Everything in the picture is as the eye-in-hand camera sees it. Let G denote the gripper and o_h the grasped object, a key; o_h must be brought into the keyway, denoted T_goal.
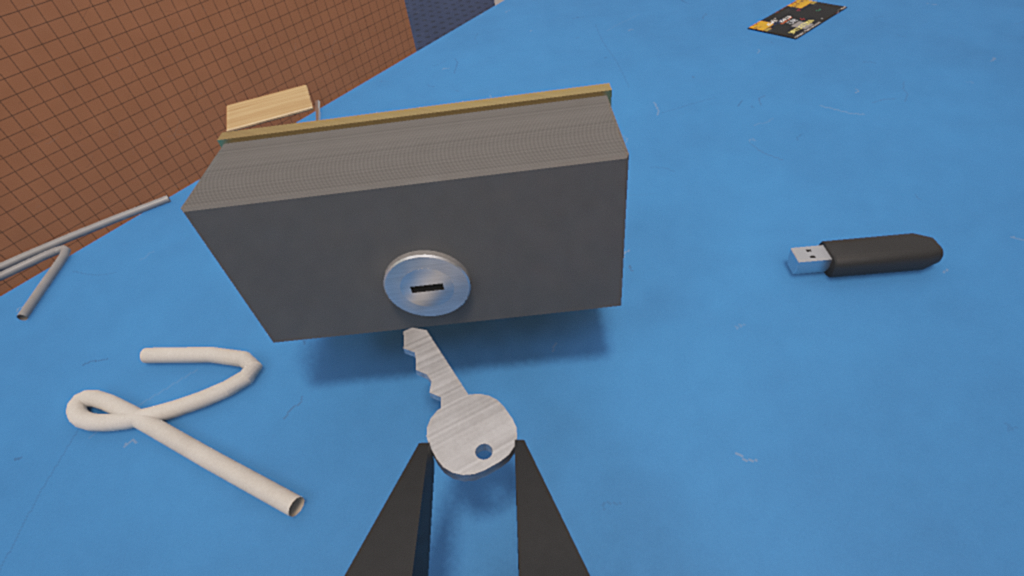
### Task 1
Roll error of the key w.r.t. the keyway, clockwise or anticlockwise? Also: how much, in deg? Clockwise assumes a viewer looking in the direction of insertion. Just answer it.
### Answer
Clockwise, 6°
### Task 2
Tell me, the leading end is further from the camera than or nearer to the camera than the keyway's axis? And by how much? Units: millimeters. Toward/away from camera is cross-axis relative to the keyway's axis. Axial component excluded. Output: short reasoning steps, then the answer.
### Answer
Leading end at (408, 331), keyway at (427, 288)
Gap along the axis ≈ 5.2 mm
Pushed straight in, it lands at (410, 318)
Its miss has a component of 31.6 px further from the camera
Scale that way ≈ 2.44 px/mm
Offset = 31.6 / 2.44 = 13.0 mm
Final answer: Further, 13.0 mm
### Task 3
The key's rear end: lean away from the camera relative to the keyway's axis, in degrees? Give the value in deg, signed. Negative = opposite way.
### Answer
-8
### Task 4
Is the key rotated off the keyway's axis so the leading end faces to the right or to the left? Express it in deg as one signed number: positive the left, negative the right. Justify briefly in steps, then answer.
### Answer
Leading end at (408, 331)
30 mm back along its center line: (456, 409)
If it were straight, that would be at (396, 427)
The difference has a component of 57.8 px to the right
At about 4.15 px/mm, that's 57.8 / 4.15 = 13.9 mm
Its rear end leans asin(13.9 / 30) = 28° that way, so its leading end points to the left
Final answer: 28
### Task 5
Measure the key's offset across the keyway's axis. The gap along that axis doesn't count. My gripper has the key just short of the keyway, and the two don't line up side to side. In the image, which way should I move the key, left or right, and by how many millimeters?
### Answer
Right, 3.7 mm
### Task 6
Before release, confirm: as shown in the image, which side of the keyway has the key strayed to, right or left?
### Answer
Left
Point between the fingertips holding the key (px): (473, 450)
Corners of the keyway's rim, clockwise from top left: (409, 286), (442, 283), (444, 289), (412, 293)
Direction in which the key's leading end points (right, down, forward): [-0.52, -0.58, 0.63]
